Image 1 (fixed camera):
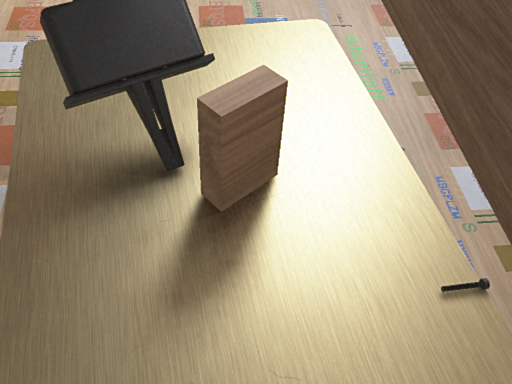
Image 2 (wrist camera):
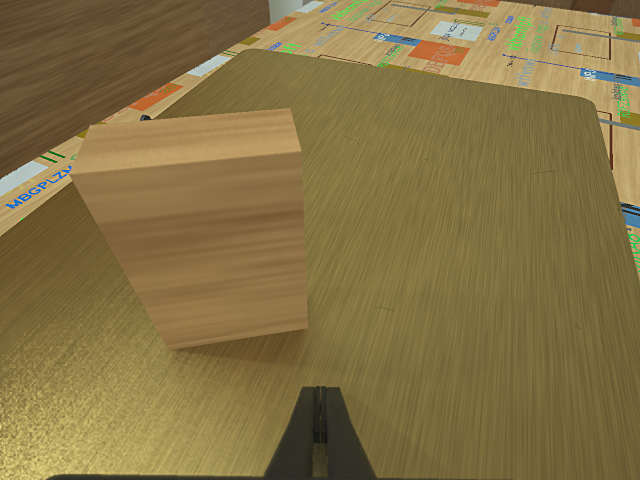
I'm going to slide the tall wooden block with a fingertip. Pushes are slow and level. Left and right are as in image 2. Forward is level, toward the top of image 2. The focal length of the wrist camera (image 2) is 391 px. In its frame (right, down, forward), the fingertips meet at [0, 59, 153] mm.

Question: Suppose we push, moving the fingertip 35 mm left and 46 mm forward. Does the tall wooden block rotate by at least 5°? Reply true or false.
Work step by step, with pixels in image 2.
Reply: The push goes from [320, 391] to [247, 295].
In image 2, it goes mostly up.
The center of mass is at [220, 246]. Projected to the push's height, it's at [237, 310].
The push's line passes right of the center of mass.
Pushing up, right of the center of mass, turns it counterclockwise.
Answer: true

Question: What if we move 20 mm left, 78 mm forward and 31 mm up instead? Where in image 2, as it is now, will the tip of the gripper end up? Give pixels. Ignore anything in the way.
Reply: [278, 200]

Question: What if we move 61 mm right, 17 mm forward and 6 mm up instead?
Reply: [469, 343]

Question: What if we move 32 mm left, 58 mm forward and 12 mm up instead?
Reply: [251, 257]

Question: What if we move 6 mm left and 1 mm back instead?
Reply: [305, 393]

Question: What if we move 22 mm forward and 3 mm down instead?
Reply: [320, 344]
